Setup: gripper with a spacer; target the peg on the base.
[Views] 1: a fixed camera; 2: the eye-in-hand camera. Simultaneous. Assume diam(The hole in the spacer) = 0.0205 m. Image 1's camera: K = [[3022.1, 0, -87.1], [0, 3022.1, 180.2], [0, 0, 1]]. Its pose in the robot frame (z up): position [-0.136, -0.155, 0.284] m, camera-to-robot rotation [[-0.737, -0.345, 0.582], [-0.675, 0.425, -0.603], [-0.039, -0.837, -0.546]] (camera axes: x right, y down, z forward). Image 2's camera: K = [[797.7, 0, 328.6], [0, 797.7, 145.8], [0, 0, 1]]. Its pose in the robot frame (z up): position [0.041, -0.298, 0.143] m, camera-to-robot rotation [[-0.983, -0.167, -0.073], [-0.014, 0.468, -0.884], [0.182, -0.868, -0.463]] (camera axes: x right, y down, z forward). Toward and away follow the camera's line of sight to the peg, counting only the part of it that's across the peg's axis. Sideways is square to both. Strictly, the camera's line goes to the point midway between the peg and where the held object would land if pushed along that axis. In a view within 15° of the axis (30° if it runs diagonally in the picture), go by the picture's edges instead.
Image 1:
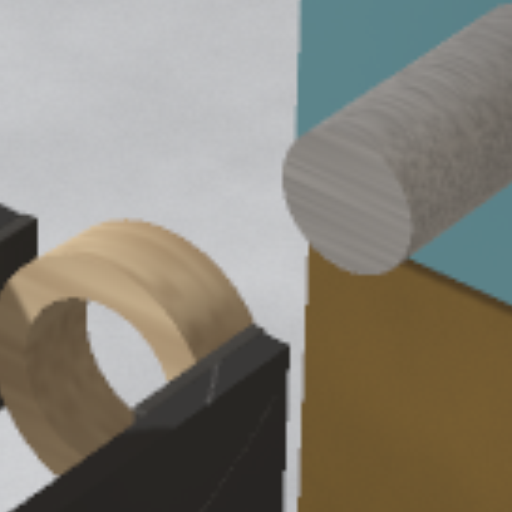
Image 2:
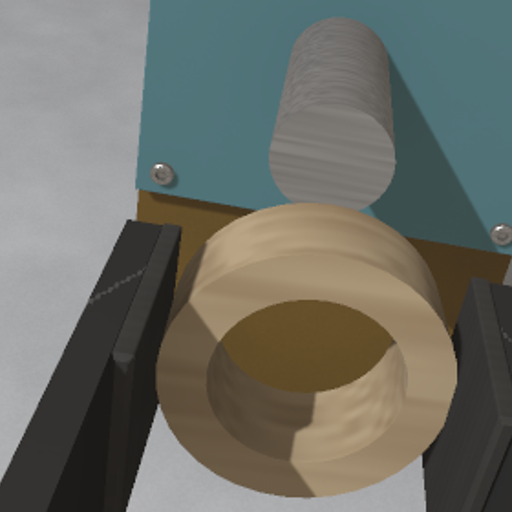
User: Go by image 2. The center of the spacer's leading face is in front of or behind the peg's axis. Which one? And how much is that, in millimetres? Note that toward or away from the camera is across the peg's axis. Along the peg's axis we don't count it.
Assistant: behind, 3.0 mm
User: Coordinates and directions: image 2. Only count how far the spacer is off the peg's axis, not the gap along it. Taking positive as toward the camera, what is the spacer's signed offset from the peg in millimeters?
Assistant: -3.0 mm
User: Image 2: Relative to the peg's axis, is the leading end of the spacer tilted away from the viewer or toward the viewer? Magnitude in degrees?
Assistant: away, 5 degrees
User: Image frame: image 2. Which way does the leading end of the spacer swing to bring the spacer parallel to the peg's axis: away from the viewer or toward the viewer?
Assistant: toward
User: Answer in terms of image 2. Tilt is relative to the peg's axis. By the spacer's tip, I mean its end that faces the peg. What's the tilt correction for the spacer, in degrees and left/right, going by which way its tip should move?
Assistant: 3° right
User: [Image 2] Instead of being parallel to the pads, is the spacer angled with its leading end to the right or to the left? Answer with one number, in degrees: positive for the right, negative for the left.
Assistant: -3
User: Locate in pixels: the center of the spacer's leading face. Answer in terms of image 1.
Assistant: (158, 345)
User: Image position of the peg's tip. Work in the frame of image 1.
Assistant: (345, 202)
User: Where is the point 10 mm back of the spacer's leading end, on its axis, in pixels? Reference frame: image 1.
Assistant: (103, 380)
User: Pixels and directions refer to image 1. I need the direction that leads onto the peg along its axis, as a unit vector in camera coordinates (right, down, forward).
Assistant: [0.69, -0.42, 0.59]
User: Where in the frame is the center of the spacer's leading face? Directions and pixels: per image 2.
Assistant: (307, 321)
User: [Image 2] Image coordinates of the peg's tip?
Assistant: (331, 161)
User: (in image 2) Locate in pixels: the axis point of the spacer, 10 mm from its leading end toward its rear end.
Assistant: (307, 378)
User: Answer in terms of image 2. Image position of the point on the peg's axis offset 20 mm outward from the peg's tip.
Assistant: (326, 237)
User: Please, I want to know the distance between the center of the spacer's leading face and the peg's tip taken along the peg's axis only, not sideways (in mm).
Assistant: 32.7 mm
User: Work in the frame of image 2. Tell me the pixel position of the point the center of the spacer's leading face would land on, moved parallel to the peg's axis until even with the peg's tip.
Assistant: (320, 178)
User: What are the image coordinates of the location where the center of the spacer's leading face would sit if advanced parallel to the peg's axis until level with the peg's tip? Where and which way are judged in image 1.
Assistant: (337, 221)
